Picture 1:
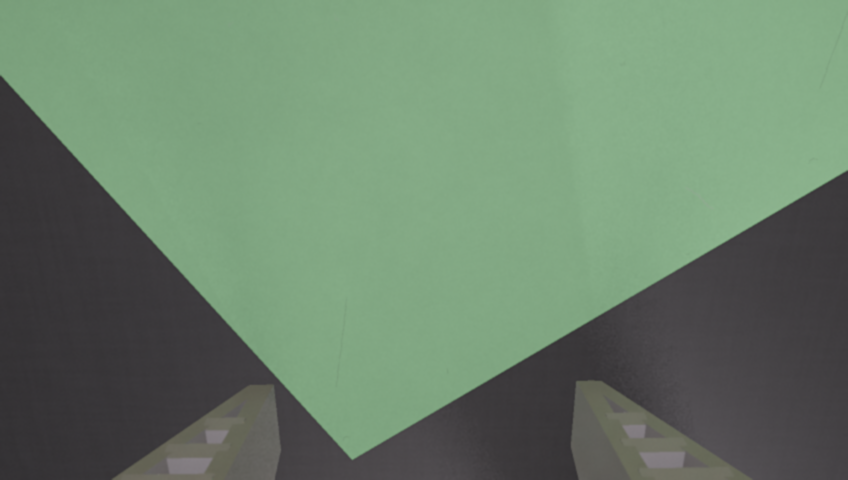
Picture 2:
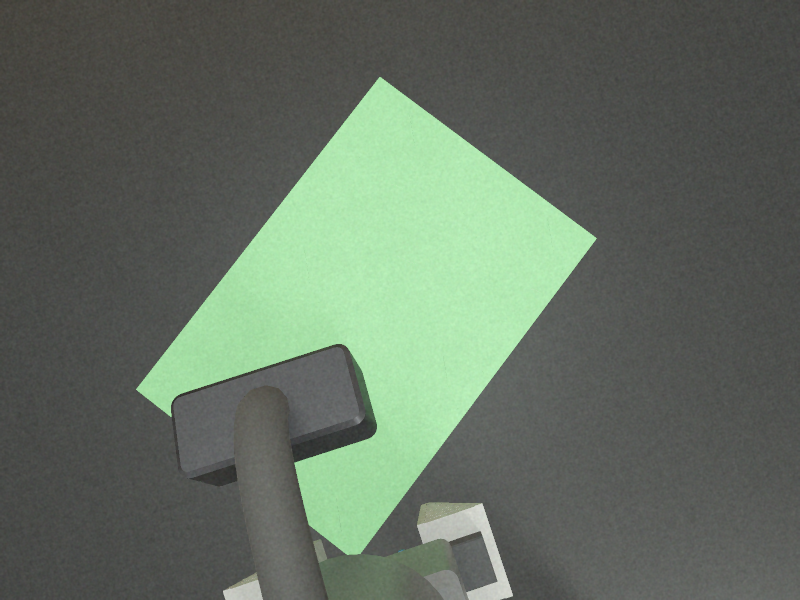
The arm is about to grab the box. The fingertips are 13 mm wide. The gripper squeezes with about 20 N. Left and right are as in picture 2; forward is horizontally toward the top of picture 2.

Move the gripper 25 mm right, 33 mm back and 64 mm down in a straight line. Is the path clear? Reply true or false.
true
